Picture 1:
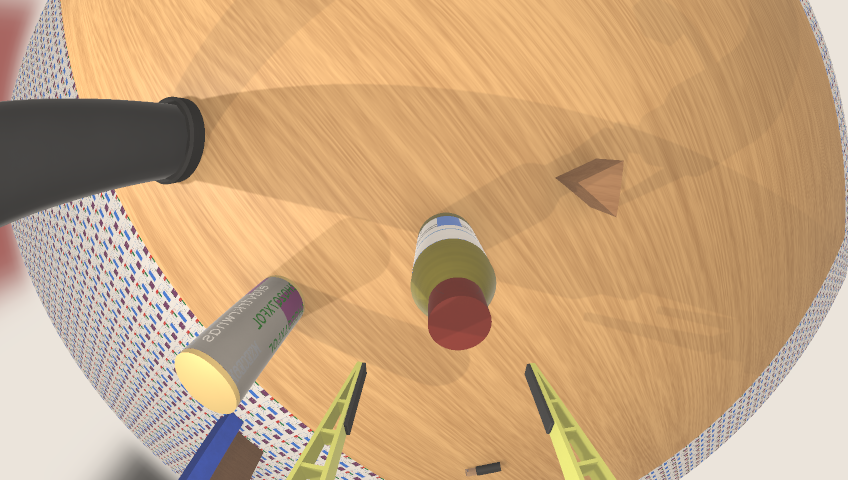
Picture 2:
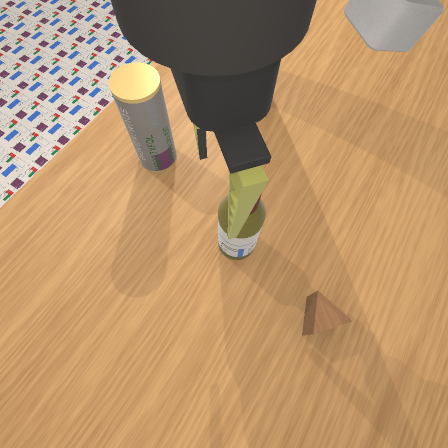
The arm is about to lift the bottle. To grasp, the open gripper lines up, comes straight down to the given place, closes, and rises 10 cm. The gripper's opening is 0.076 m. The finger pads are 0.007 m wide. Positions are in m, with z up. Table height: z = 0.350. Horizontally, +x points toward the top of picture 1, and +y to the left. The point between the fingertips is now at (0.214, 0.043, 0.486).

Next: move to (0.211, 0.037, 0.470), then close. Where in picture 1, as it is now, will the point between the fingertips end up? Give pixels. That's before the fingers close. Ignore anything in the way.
(456, 354)

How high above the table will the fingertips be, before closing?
0.120 m

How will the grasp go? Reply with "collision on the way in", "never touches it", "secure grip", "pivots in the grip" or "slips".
never touches it

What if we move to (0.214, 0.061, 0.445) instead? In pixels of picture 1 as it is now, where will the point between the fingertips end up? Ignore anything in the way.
(413, 325)

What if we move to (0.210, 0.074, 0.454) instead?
(390, 338)

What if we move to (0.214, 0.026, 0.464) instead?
(478, 344)

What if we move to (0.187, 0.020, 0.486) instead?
(490, 407)
